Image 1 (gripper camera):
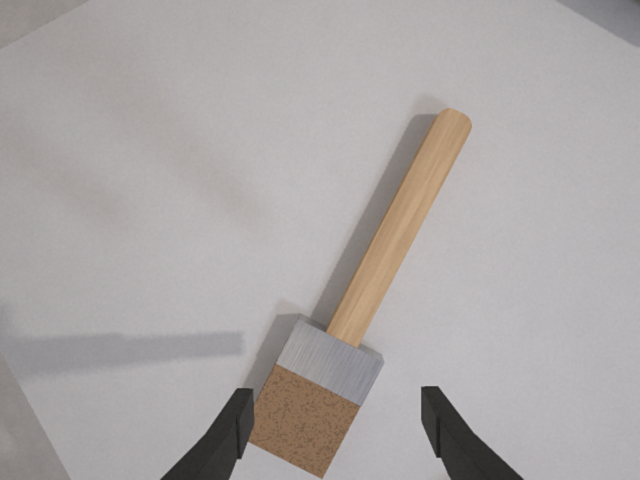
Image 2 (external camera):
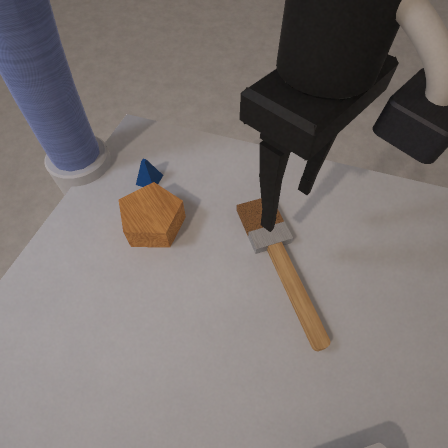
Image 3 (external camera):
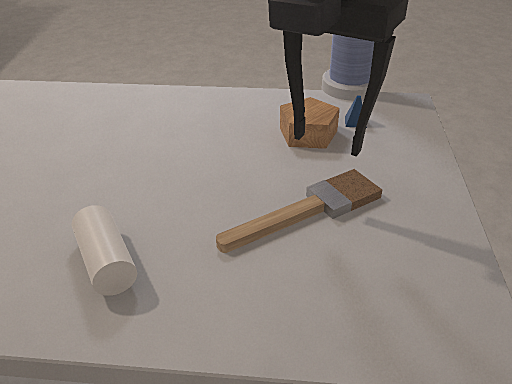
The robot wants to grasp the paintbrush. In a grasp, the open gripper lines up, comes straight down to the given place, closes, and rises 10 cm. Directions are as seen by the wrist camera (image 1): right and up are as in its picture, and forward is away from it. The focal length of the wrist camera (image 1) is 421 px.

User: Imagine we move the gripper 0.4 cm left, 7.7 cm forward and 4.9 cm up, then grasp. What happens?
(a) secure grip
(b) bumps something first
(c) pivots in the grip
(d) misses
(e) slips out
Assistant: b

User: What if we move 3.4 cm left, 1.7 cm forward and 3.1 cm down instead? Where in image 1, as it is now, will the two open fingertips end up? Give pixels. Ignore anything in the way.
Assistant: (172, 469) and (320, 469)

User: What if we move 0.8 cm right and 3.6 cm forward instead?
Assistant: (285, 372) and (418, 371)

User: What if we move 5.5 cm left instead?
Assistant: (94, 405) and (259, 404)
